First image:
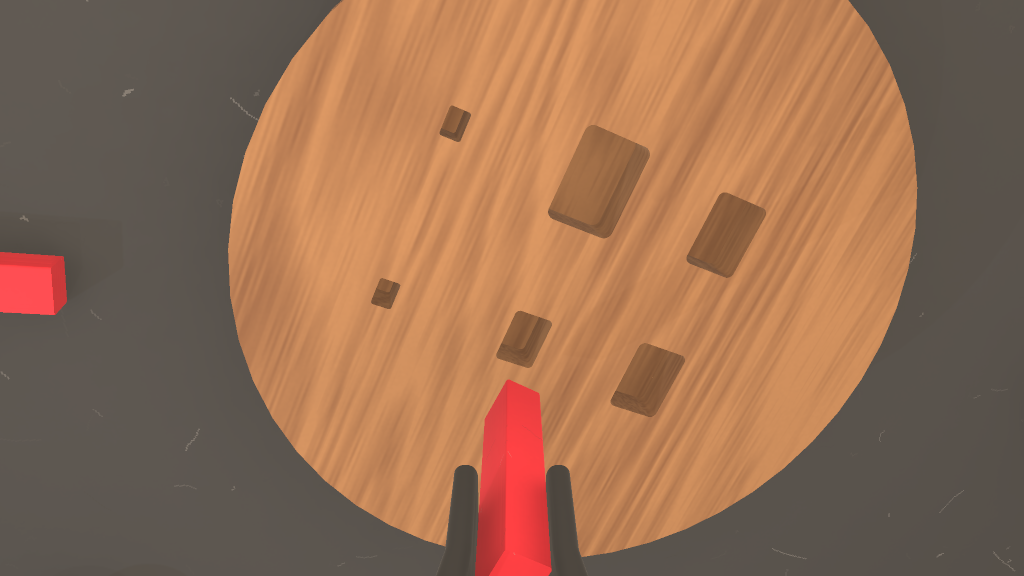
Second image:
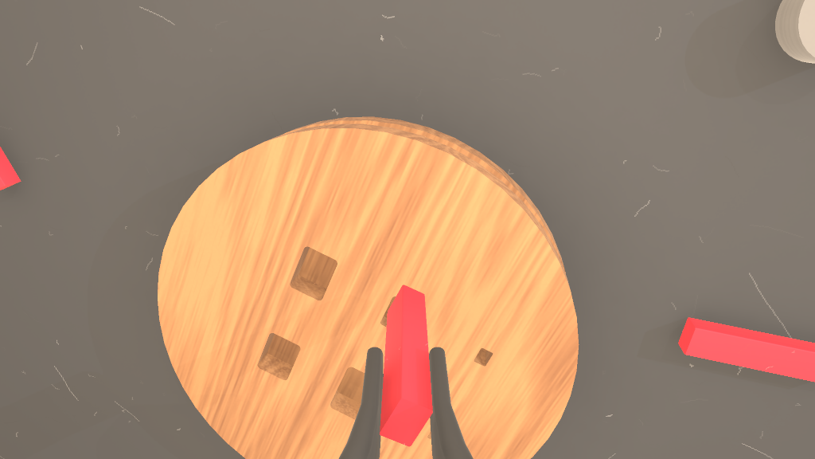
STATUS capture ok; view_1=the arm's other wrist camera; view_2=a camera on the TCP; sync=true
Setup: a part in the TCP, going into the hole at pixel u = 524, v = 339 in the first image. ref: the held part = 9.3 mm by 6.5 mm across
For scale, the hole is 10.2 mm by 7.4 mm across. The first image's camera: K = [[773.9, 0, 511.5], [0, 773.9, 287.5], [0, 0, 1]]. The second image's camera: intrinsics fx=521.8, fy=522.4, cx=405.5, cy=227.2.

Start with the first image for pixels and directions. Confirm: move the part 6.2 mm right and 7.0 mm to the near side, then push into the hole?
No. Tilt the part's tail end 9 deg right and 5 deg to the far side, pivoting on its tip. Twist it 3 deg counterclockwise, as seen from its tail end. Then make that move, and push it straight in.

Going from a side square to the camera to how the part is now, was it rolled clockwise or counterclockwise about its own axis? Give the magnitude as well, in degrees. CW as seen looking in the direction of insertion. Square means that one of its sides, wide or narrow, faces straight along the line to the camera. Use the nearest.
Clockwise, 27 deg

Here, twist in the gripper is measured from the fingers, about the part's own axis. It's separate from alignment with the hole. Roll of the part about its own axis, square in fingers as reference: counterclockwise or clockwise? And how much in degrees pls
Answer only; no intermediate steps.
Clockwise, 27 deg
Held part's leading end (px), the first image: (512,407)
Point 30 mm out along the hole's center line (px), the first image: (561,429)
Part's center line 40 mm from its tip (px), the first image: (512,564)
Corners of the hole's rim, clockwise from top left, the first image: (517,309), (553,322), (530,369), (494,357)
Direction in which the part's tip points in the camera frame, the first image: [0.00, -0.36, 0.93]
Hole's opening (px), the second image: (398,315)
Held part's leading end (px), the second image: (406,303)
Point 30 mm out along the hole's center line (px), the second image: (373,379)
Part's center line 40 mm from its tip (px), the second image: (406,408)
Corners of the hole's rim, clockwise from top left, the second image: (393,295), (417,307), (402,335), (379,323)
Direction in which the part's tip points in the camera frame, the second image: [0.00, -0.36, 0.93]
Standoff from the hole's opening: 8.7 mm
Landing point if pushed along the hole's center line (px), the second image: (411,288)
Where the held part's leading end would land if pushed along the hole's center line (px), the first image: (504,383)

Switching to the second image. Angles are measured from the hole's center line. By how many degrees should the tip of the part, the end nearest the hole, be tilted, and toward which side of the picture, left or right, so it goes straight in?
10° to the right

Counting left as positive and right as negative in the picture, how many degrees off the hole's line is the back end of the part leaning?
-10°
